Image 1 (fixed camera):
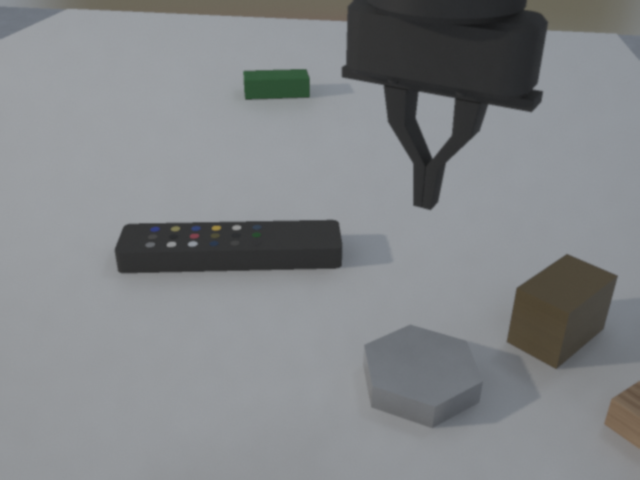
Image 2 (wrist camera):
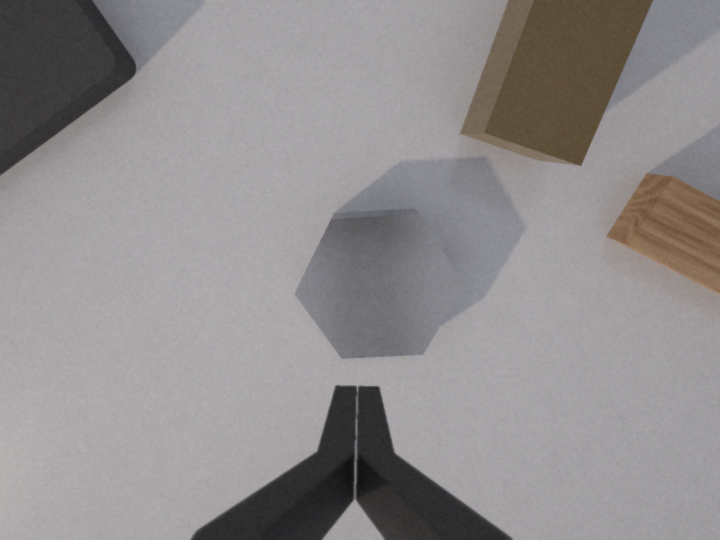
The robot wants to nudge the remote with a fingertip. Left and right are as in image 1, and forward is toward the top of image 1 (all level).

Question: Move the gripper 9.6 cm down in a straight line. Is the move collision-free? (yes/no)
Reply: yes
